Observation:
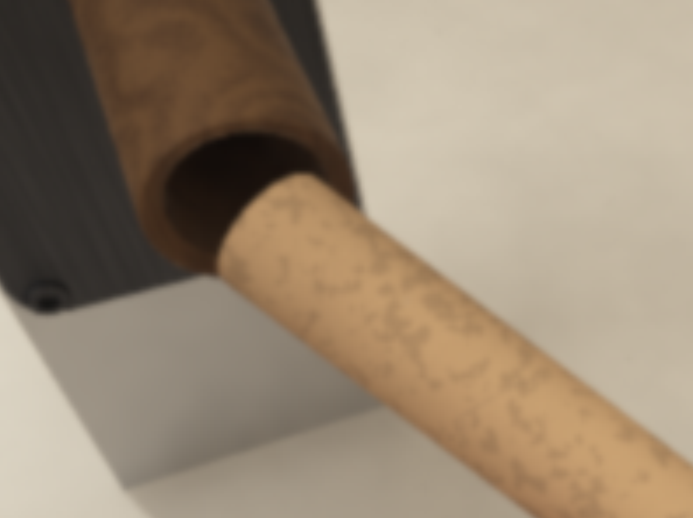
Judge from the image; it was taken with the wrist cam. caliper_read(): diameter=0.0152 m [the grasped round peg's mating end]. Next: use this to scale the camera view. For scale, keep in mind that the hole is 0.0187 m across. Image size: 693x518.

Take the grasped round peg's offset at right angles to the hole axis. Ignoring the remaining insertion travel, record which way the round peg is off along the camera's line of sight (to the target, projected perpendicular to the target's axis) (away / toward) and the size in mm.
Toward, 4.9 mm
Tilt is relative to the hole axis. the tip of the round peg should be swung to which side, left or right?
right
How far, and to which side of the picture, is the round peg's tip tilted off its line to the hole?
28.5° to the left
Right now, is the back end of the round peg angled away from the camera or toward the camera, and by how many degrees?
Away from the camera, 20.5 degrees
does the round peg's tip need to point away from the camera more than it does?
yes
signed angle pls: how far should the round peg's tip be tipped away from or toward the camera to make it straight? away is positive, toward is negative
+20.5°
